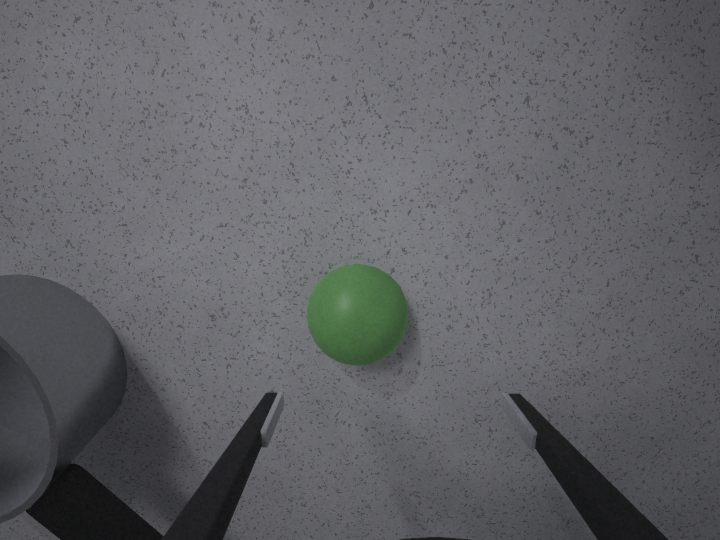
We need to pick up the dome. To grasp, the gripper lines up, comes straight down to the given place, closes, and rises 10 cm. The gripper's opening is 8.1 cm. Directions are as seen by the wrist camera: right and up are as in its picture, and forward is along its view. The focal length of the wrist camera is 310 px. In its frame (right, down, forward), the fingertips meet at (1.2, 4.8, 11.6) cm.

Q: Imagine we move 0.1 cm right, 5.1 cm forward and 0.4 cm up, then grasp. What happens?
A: It slips out as the fingers close.

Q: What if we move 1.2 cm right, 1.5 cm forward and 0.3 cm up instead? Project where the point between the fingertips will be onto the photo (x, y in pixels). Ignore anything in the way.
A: (416, 377)

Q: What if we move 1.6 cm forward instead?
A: (388, 383)

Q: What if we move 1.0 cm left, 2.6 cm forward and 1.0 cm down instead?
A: (363, 396)

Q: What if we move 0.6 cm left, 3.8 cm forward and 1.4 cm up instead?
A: (372, 338)
